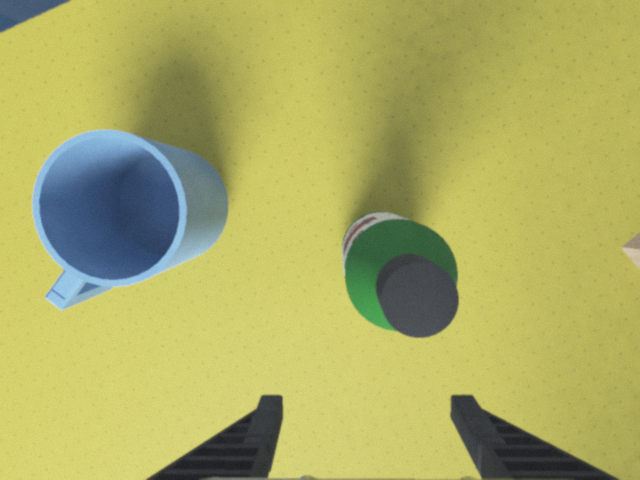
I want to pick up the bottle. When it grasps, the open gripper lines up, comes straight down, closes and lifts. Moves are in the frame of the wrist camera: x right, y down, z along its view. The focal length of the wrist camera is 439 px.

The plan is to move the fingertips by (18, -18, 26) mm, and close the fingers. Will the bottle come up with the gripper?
No.

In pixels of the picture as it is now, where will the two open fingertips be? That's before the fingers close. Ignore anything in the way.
(331, 342) and (475, 341)

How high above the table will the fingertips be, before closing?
126 mm

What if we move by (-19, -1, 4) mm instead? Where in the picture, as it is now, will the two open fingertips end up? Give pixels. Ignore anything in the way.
(233, 401) and (395, 401)

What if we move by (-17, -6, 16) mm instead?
(245, 376) and (395, 376)

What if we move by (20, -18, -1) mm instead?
(337, 357) and (505, 357)

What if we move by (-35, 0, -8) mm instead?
(182, 415) and (356, 415)
